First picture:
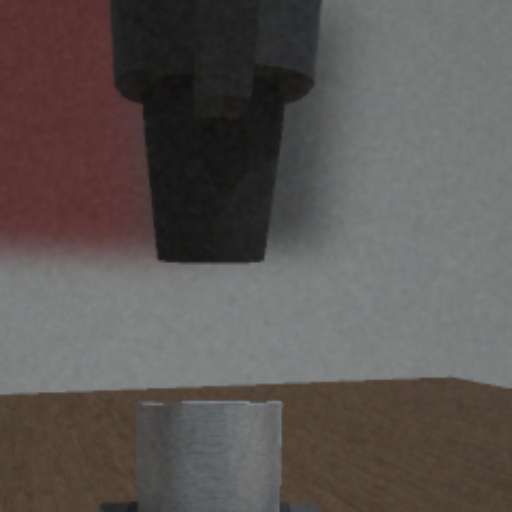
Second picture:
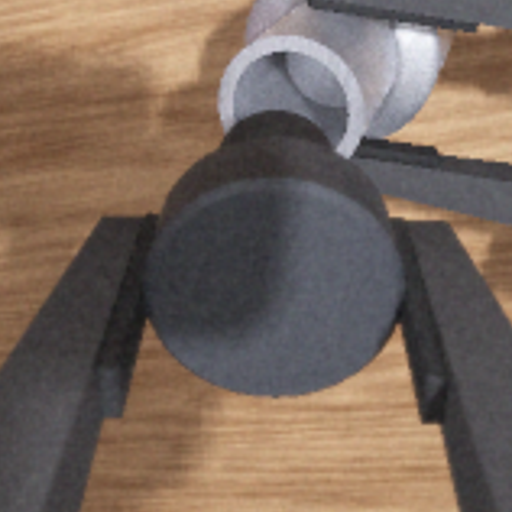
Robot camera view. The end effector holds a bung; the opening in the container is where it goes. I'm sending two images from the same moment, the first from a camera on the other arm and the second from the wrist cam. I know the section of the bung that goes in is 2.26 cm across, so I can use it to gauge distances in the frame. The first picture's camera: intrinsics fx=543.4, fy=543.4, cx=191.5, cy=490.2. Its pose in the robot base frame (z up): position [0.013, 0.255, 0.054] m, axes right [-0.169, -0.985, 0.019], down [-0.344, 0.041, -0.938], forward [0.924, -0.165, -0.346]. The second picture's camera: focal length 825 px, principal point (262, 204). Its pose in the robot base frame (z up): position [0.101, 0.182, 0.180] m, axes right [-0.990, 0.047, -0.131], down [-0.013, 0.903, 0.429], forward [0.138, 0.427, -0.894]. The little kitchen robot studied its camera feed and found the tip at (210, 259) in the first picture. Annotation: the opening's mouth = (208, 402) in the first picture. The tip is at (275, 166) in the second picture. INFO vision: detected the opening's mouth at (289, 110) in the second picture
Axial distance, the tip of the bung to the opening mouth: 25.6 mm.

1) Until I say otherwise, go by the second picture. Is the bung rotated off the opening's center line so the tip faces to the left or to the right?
left
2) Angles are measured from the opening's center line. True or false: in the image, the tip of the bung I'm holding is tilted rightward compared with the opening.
False
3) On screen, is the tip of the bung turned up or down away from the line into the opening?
up
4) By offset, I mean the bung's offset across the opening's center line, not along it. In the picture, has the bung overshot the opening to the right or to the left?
It has overshot to the right.
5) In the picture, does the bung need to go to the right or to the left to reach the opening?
It needs to go to the left.
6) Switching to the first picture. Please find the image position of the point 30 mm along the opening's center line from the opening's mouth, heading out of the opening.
(209, 240)
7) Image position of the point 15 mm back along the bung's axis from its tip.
(212, 163)
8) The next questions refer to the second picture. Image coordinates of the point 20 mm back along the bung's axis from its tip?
(274, 226)
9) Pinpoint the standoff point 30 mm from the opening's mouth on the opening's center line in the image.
(238, 170)
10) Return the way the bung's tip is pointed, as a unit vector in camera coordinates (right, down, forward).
[0.02, -0.46, 0.89]
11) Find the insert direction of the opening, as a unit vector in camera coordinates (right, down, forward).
[0.30, -0.41, 0.86]
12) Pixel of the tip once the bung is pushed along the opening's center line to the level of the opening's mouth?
(314, 115)
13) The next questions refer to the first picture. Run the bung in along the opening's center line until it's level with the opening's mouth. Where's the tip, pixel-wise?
(210, 403)
